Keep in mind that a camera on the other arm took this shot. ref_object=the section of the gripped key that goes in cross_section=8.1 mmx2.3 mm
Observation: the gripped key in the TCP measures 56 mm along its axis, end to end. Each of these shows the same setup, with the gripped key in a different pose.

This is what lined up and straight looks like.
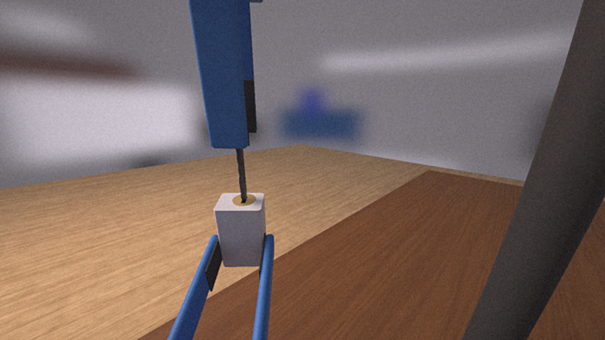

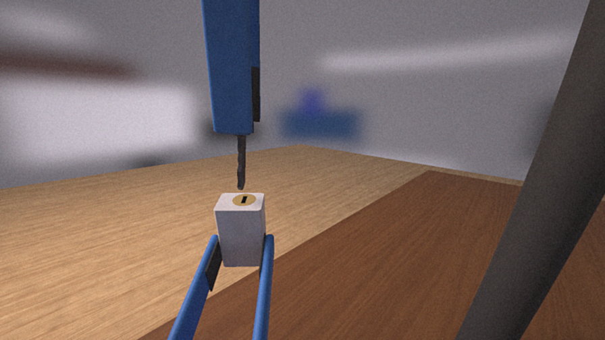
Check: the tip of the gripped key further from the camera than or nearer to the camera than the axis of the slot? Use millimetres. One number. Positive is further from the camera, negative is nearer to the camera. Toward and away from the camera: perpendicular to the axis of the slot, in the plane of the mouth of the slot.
0.4
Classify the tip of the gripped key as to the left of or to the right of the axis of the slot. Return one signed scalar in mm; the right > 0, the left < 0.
-1.2
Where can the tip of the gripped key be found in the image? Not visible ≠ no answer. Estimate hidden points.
[241, 189]
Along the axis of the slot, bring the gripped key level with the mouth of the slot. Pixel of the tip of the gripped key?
[242, 199]

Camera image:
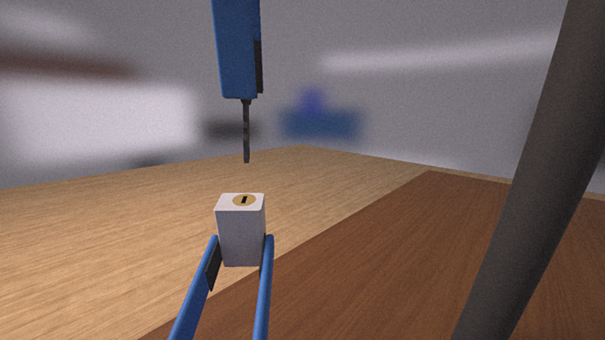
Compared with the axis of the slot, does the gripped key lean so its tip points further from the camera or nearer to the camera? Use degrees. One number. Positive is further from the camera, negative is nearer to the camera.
-18.8
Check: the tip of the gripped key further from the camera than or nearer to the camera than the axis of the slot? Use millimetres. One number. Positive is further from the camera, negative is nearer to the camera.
3.1
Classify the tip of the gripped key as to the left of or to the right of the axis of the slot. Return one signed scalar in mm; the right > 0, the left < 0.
3.2
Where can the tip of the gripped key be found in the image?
[246, 163]
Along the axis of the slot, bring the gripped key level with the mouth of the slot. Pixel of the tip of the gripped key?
[249, 196]

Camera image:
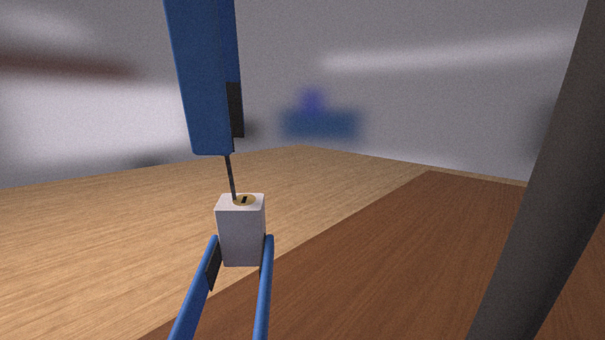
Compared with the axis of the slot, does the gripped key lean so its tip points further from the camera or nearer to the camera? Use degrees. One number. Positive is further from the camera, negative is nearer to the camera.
9.9
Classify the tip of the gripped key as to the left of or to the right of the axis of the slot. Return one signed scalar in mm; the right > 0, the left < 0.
-5.5
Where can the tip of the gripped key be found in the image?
[234, 198]
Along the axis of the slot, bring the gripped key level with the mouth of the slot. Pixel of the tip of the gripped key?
[234, 199]

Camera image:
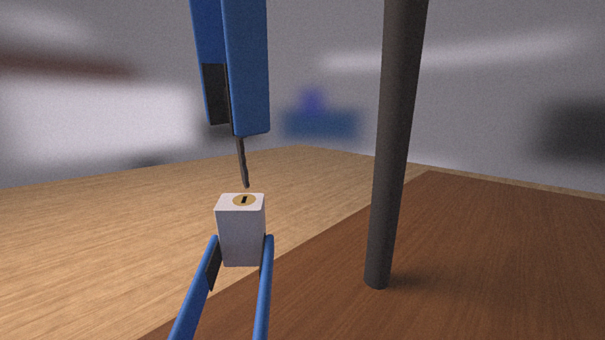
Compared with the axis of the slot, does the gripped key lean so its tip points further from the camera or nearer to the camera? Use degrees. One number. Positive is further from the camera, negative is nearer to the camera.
8.4
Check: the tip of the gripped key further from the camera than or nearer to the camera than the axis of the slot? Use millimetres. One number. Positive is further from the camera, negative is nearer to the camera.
0.1
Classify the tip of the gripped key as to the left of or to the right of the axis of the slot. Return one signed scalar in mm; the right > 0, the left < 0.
2.1
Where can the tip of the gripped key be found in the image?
[246, 187]
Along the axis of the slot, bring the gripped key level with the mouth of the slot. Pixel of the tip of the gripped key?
[247, 199]

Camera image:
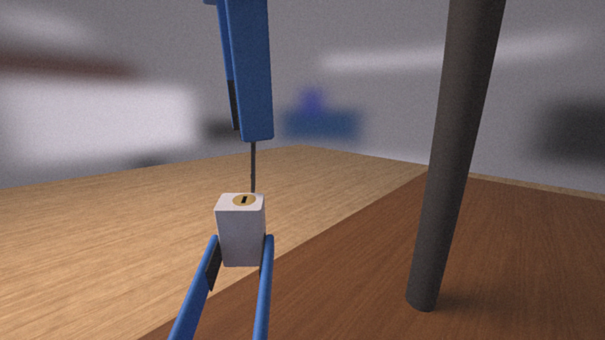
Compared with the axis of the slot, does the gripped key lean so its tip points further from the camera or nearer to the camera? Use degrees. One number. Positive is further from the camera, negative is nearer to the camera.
-3.0
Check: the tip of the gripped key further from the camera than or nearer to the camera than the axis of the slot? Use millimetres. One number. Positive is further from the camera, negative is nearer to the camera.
7.7
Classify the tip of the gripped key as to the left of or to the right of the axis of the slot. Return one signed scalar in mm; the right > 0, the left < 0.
5.7
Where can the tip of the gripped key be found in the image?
[253, 191]
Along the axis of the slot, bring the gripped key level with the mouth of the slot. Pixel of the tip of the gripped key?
[253, 192]

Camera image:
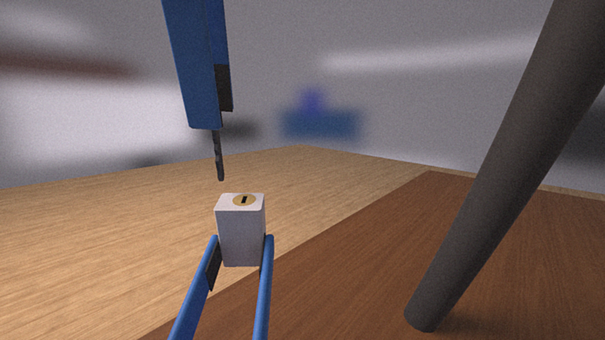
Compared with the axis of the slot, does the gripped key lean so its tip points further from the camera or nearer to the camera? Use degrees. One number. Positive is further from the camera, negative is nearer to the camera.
-15.0
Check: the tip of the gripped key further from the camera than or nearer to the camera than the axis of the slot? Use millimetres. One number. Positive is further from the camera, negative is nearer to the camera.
14.5
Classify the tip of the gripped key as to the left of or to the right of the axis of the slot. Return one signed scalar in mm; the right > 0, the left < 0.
-12.0
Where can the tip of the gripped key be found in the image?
[221, 181]
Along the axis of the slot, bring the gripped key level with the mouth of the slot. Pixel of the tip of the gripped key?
[222, 190]

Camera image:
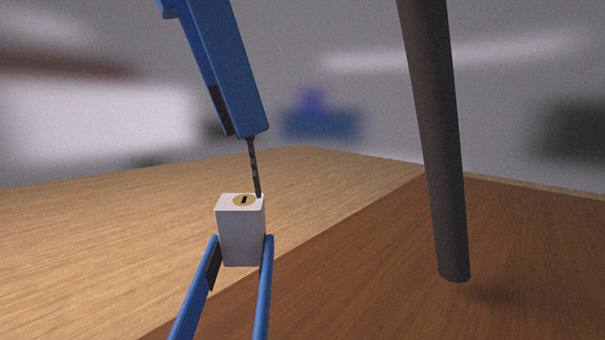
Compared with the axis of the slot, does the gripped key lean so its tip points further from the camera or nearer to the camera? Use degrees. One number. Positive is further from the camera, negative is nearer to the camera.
-20.7
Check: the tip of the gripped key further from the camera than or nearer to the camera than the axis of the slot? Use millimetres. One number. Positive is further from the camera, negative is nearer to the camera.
-6.8
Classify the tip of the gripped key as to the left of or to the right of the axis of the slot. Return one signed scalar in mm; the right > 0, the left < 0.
8.6
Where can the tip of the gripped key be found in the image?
[259, 198]
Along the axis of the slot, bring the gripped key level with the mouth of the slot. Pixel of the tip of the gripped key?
[259, 204]
